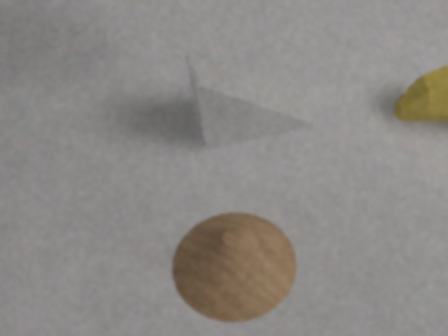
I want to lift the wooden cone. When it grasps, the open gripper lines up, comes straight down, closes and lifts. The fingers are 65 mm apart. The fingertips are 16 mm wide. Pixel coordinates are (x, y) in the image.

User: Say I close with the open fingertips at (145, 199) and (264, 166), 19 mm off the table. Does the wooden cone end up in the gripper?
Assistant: No
